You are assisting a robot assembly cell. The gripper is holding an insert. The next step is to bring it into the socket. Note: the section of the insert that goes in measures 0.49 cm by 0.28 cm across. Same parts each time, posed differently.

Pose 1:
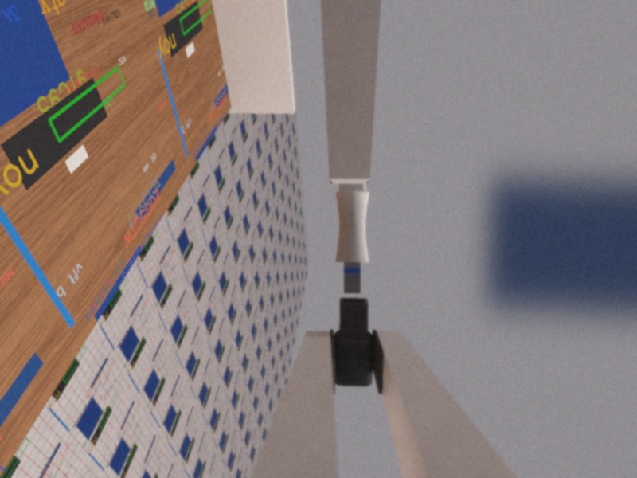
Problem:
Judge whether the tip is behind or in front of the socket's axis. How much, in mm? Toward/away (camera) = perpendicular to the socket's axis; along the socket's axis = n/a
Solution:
5.6 mm behind

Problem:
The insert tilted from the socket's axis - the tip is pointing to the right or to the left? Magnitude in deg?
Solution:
1° right

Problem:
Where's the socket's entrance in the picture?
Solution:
(353, 300)

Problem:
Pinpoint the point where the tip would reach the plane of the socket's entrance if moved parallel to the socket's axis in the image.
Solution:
(351, 294)

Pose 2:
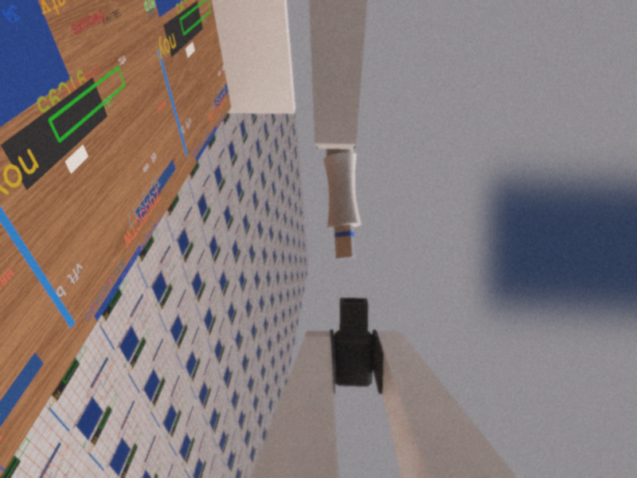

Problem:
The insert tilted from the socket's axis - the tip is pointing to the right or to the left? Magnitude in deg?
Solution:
4° right

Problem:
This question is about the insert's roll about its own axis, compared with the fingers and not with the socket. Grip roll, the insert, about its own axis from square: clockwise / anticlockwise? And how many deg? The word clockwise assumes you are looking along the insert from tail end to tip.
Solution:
18° clockwise

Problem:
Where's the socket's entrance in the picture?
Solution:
(353, 300)

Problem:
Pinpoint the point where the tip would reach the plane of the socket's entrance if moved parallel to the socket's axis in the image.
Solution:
(345, 300)

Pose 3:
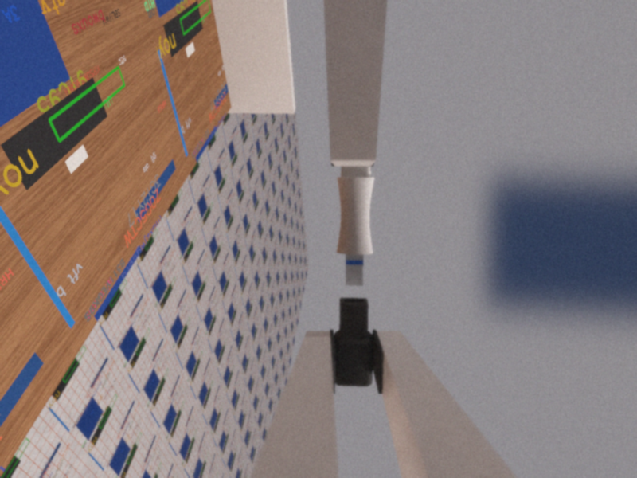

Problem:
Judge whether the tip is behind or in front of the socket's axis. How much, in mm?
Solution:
0.0 mm

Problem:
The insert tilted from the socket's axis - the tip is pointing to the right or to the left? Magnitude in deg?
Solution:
0°

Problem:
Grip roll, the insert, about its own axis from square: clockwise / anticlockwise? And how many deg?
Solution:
0°

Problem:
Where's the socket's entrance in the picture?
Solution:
(353, 300)

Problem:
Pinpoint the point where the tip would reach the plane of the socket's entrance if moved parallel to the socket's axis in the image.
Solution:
(353, 300)

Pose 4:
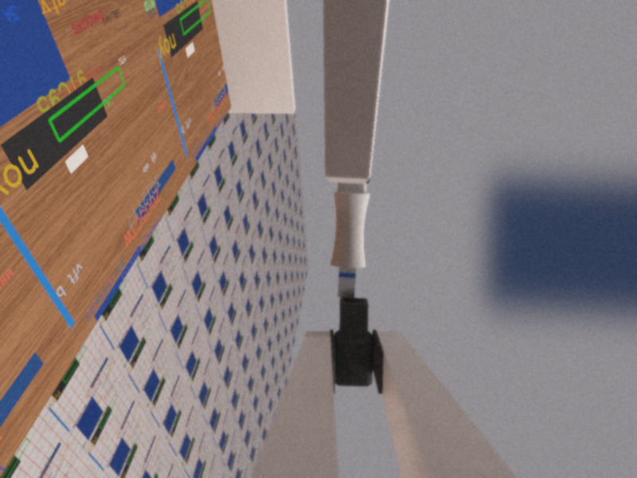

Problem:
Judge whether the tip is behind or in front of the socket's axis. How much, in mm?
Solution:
2.9 mm behind

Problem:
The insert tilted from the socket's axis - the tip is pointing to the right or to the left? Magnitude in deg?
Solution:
2° left

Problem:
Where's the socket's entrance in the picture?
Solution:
(353, 300)

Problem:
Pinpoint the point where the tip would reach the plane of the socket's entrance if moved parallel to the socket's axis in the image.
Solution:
(346, 297)

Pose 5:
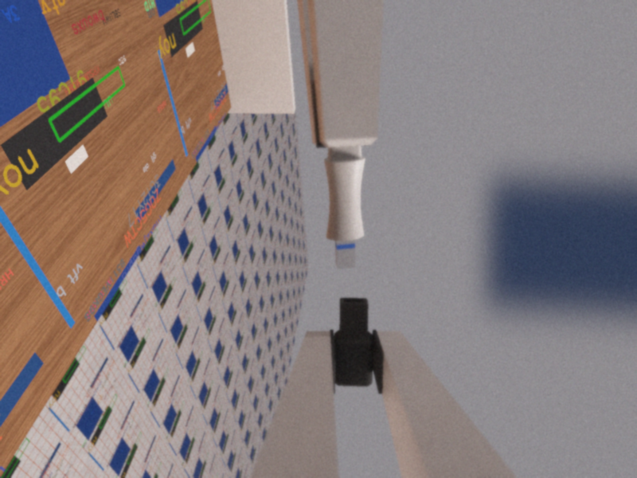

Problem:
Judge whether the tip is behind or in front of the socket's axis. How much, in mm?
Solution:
3.5 mm in front

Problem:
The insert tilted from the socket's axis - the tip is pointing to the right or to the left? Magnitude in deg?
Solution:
1° right

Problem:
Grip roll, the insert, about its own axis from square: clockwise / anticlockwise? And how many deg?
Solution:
1° clockwise

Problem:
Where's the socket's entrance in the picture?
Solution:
(353, 300)

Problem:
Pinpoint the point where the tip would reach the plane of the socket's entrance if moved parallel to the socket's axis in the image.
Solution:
(344, 304)

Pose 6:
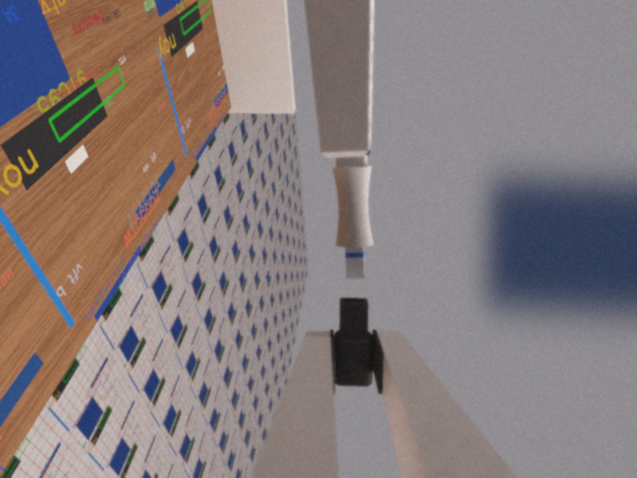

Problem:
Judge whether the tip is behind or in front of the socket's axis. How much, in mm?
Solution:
3.2 mm in front

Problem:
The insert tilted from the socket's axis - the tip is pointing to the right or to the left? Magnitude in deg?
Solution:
3° right

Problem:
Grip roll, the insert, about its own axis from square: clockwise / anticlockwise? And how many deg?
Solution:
0°

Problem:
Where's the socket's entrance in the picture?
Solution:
(353, 300)

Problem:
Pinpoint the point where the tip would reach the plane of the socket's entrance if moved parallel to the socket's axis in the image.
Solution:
(355, 303)

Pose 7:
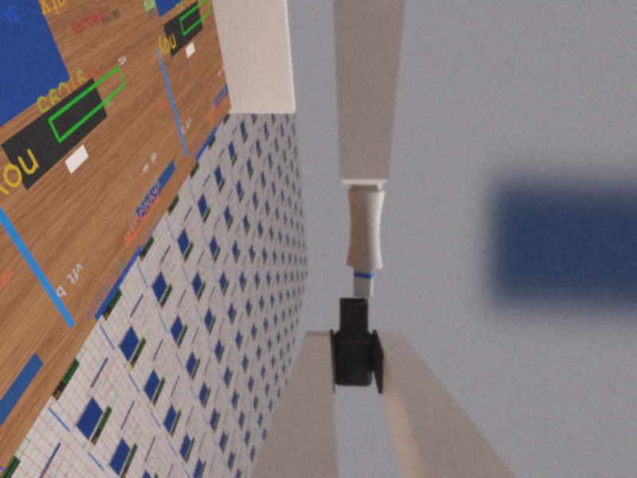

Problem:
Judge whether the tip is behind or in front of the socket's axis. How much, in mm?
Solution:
1.4 mm in front

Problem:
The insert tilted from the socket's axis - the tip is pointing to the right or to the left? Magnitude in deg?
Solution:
0°

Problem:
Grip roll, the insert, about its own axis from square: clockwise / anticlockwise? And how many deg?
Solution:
20° clockwise

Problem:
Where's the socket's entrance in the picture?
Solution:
(353, 300)

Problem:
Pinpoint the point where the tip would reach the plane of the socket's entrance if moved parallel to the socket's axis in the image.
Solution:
(363, 302)

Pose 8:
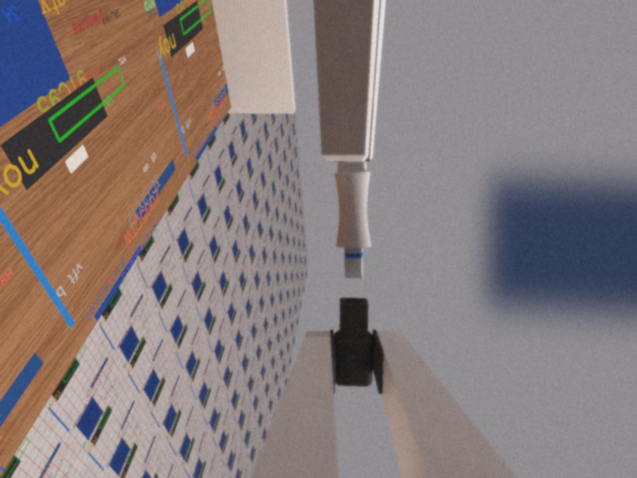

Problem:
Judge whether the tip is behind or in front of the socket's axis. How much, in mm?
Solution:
2.9 mm behind

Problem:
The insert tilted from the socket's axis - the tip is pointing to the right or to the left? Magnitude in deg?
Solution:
2° right

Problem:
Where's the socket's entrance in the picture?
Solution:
(353, 300)

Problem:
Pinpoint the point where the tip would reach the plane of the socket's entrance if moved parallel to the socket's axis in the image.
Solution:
(353, 297)
